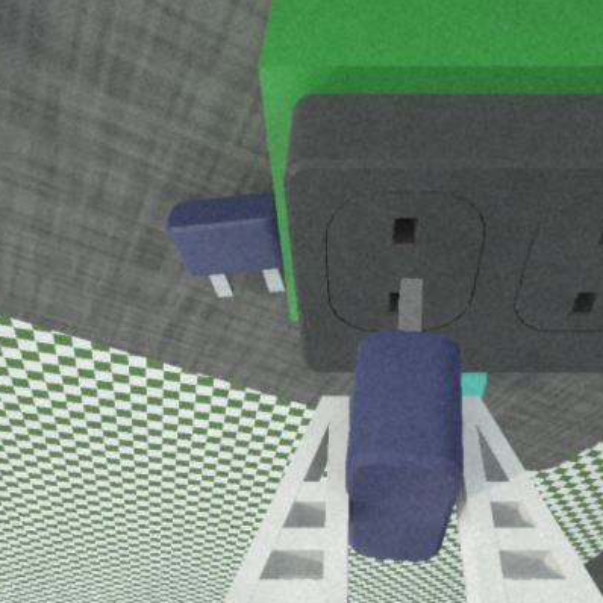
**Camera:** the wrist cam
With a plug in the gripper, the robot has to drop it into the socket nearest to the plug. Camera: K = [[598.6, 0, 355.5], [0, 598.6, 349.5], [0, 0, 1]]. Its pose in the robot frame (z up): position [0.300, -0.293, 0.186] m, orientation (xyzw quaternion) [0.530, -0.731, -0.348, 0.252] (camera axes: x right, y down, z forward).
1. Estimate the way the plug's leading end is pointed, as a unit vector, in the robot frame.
[-0.01, -0.09, -1.00]
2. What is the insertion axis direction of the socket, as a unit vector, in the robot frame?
[0.00, 0.00, -1.00]
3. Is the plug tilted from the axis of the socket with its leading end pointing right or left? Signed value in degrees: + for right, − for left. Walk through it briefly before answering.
Leading end at [407, 324]
30 mm back along its center line: [401, 453]
If it were straight, that would be at [416, 451]
The difference has a component of 15.0 px left
At about 5.64 px/mm, that's 15.0 / 5.64 = 2.7 mm
Its rear end leans asin(2.7 / 30) = 5° that way, so its leading end points right
Answer: 5
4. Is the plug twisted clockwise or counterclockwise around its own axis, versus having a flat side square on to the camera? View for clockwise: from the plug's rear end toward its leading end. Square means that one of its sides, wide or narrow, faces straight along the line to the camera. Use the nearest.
clockwise
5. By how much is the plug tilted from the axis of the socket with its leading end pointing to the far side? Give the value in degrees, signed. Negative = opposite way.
-1
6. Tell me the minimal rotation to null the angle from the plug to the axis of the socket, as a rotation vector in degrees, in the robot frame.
[5, 0, 0]
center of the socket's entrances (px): [402, 270]
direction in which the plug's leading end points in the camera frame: [0.09, -0.79, 0.61]
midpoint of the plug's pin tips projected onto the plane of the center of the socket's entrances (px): [403, 270]
